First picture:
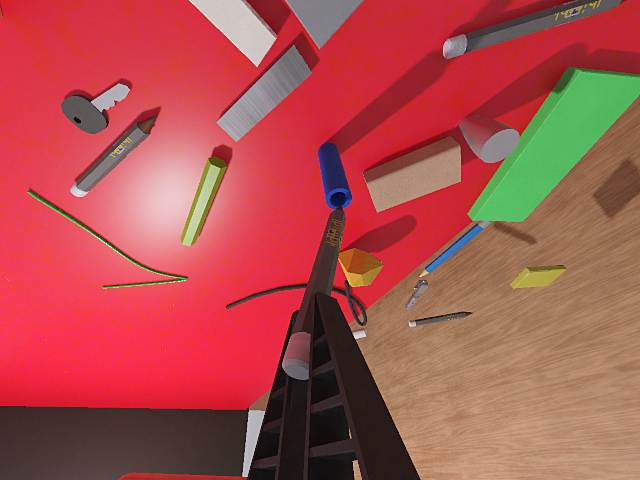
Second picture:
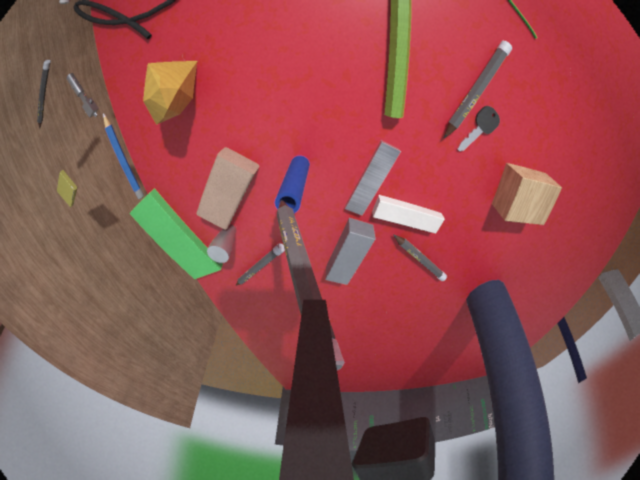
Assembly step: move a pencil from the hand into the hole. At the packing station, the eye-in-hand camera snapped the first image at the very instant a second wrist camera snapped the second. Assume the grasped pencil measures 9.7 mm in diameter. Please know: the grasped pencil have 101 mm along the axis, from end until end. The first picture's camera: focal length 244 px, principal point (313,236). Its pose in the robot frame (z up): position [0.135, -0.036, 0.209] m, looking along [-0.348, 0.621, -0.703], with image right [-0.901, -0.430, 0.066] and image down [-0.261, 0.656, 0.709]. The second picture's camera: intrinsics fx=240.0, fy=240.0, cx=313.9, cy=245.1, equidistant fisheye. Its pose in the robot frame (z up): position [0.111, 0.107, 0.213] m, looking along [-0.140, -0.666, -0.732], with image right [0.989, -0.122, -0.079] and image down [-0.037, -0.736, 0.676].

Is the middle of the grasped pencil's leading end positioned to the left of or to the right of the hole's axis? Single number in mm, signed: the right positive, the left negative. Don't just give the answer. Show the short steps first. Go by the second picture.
Leading end at (281,200), hole at (287,203)
Gap along the axis ≈ 0.7 mm
Pushed straight in, it lands at (281,199)
Its miss has a component of 6.9 px to the left
Scale that way ≈ 1.65 px/mm
Offset = 6.9 / 1.65 = 4.2 mm
Answer: -4.2
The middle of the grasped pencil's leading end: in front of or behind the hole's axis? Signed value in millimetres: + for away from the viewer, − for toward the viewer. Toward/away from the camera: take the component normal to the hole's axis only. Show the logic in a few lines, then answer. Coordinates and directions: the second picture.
The second picture: leading end at (281,200), hole at (287,203)
The first picture: leading end at (340,205), hole at (338,199)
Let g be the gap along the axis, d the offset away from the second picture's camera, and s the offset to the right in the second picture
s ≈ -4.2 mm
In the second picture it looks -0.9 mm out along the axis: 0.57 g + 0.82 d + 0.02 s = -0.9
In the first picture it looks 3.9 mm out along the axis: 0.61 g - 0.31 d - 0.73 s = 3.9
Solving: g = 0.6 mm, d = -1.4 mm
Answer: -1.4
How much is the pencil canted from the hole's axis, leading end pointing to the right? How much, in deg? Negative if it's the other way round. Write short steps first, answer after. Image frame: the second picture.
Leading end at (281,200)
50 mm back along its center line: (297,259)
If it were straight, that would be at (260,261)
The difference has a component of 34.6 px to the right
At about 2.27 px/mm, that's 34.6 / 2.27 = 15.2 mm
Its rear end leans asin(15.2 / 50) = 18° that way, so its leading end points to the left
Answer: -18
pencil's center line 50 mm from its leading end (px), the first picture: (327,257)
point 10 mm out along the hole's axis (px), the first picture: (341,210)
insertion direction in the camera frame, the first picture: [-0.07, -0.71, 0.70]
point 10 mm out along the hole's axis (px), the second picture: (284,213)
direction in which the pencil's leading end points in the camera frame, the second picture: [-0.25, -0.66, 0.71]
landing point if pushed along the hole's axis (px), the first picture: (340,205)
